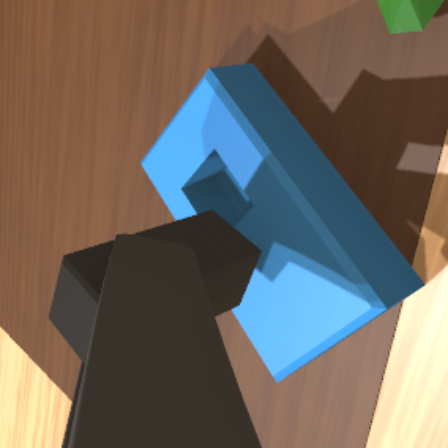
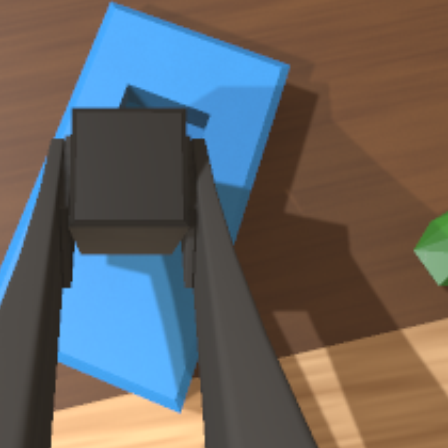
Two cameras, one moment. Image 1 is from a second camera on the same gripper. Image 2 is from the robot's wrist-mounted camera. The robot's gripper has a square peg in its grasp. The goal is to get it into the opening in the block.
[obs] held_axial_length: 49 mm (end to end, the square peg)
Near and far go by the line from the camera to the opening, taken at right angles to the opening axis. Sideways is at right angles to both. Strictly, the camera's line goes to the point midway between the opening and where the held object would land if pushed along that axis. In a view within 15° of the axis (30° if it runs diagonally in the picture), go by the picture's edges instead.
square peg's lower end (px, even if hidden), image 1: (228, 256)
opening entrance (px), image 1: (215, 196)
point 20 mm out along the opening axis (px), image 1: (163, 212)
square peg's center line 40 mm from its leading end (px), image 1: (108, 302)
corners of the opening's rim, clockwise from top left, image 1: (214, 148), (254, 206), (216, 244), (181, 188)
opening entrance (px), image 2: (153, 140)
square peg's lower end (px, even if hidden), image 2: (126, 208)
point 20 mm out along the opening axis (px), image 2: (156, 118)
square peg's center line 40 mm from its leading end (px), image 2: (128, 175)
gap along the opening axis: 0.0085 m
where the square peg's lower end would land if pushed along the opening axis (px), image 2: (126, 214)
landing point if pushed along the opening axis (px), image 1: (249, 247)

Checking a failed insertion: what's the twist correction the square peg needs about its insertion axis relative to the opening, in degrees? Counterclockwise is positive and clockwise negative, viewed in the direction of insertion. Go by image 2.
-21°

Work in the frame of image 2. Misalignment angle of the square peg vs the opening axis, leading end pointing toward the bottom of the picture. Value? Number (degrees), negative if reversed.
0

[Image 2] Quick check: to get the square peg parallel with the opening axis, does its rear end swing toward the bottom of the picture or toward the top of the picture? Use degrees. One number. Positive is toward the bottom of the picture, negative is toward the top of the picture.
0

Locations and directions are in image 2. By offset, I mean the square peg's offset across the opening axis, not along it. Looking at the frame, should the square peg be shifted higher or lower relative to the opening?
Higher

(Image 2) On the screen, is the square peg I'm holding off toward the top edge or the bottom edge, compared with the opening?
bottom
